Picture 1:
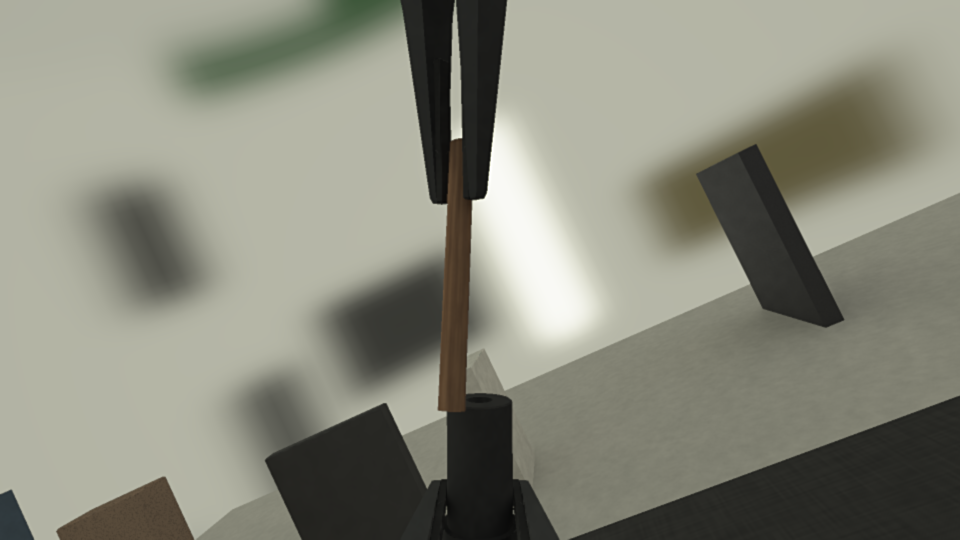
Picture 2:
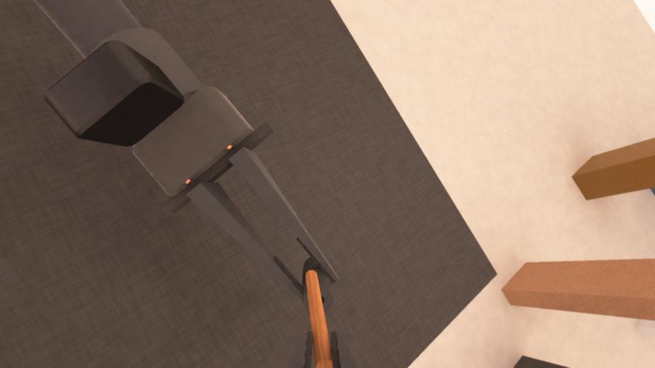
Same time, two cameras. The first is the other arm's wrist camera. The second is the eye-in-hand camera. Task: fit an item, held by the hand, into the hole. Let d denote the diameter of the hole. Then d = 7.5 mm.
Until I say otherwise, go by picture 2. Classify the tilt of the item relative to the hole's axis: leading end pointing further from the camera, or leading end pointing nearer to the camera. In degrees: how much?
Nearer, 8°
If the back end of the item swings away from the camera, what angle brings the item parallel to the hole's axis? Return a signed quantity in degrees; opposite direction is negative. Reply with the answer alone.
-8
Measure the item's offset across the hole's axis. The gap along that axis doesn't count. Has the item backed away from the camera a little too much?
No
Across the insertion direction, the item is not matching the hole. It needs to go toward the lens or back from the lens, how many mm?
Back from the lens, 16.0 mm.
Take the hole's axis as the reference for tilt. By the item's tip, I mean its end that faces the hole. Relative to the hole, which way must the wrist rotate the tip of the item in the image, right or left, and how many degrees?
Right, 4 degrees
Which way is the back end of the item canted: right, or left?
It's canted right.
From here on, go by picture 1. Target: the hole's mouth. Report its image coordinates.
[479, 399]
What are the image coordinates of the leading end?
[451, 410]
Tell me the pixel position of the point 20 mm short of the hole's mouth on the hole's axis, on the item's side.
[479, 328]
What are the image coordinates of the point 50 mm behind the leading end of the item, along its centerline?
[459, 220]
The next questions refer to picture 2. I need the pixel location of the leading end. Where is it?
[311, 275]
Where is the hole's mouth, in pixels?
[318, 300]
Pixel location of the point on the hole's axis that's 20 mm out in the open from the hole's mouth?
[318, 316]
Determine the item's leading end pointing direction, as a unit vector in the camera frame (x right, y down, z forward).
[-0.12, -0.19, 0.97]
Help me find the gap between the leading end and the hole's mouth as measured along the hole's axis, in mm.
0.7 mm
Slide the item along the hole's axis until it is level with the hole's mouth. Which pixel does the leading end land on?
[311, 275]
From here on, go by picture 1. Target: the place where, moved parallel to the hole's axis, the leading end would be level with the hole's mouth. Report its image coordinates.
[451, 413]
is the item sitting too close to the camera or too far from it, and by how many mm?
too close to the camera, 14.7 mm
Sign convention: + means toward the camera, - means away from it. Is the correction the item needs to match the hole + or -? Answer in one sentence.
The correction is -.
